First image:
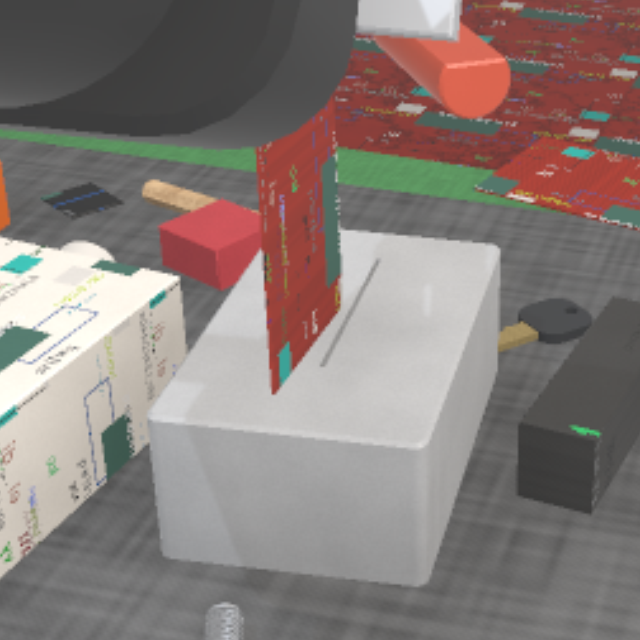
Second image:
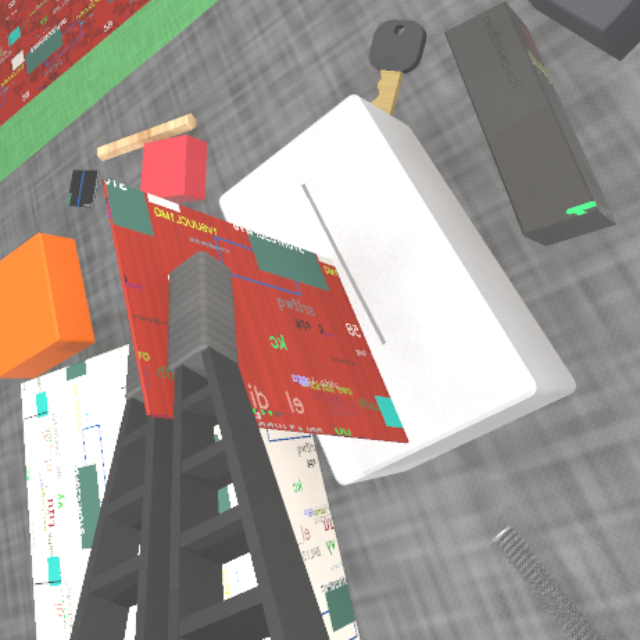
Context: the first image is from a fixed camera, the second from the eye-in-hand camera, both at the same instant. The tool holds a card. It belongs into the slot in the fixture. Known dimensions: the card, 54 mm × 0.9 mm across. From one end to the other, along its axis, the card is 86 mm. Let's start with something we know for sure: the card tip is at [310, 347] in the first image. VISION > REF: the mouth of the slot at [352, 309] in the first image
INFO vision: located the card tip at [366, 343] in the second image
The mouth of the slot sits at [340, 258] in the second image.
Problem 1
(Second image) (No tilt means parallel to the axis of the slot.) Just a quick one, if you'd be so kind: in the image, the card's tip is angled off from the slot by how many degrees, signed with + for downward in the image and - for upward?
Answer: +5°
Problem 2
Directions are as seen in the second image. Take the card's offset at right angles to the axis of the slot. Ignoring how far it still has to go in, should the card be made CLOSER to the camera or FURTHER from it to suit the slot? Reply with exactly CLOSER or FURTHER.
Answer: FURTHER
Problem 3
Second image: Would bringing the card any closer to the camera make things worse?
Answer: Yes
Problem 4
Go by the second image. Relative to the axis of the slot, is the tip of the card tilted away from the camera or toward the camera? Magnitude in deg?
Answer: toward, 7 degrees
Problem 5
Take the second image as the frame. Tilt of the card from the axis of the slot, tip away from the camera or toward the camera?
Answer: toward
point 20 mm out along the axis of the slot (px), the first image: [349, 235]
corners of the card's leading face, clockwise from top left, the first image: [338, 307], [341, 307], [277, 392], [273, 391]
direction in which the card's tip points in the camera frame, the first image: [-0.02, 0.93, 0.36]
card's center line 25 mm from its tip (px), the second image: [310, 329]
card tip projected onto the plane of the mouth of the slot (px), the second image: [373, 343]
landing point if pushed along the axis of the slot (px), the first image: [310, 362]
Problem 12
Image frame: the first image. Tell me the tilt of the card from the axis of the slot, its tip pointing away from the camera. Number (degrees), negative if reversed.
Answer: -9
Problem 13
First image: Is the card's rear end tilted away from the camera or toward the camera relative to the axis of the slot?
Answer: away
